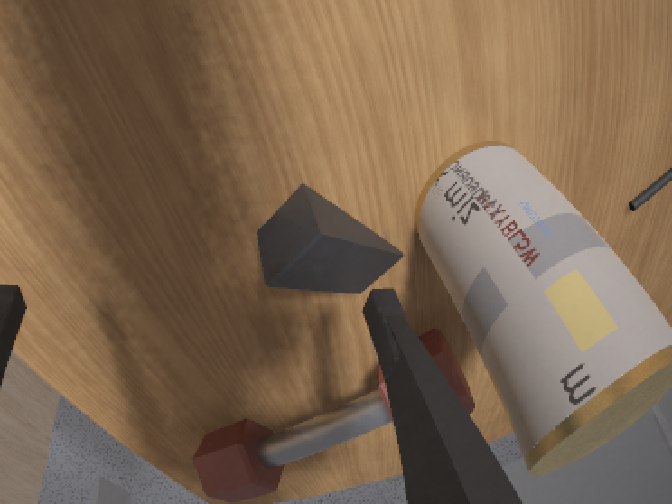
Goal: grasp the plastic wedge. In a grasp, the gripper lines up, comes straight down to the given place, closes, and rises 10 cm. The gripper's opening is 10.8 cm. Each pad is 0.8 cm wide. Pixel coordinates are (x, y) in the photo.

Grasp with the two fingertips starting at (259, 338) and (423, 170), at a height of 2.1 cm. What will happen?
It's held firmly, and lifts cleanly.
